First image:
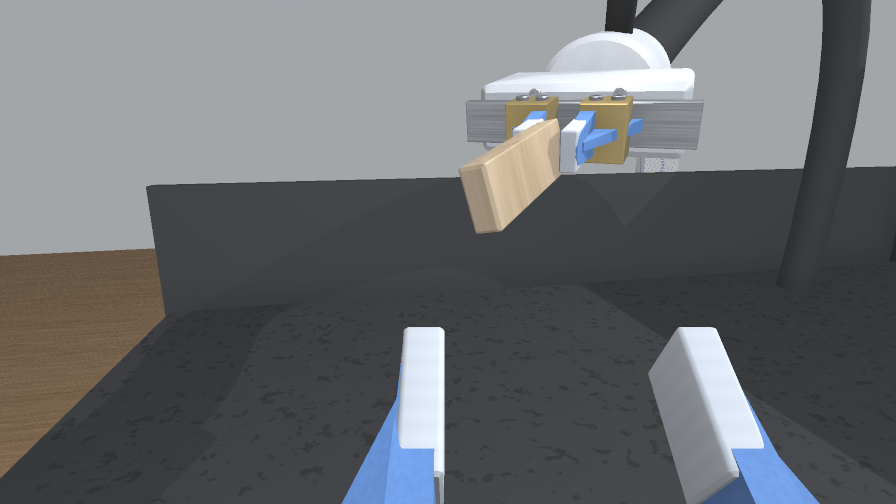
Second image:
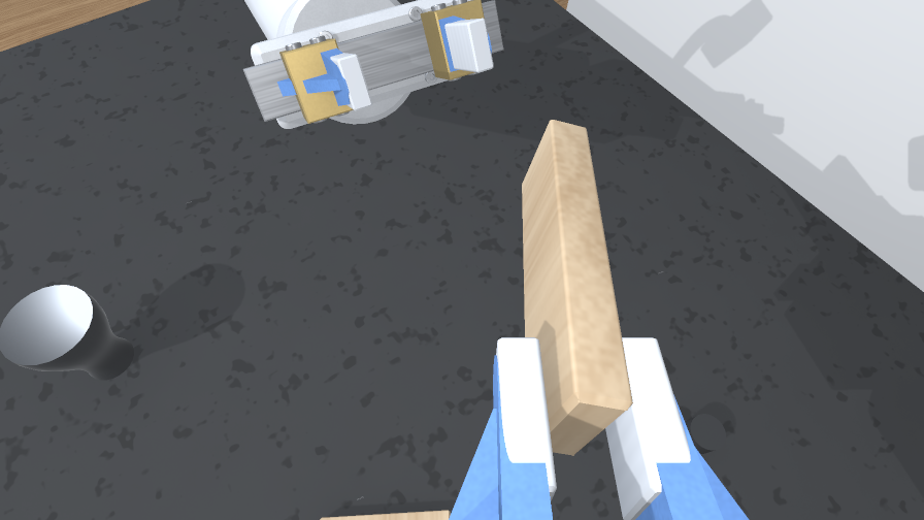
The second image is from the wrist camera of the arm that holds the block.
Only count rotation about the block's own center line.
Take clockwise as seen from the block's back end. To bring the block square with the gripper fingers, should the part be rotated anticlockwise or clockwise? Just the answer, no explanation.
anticlockwise
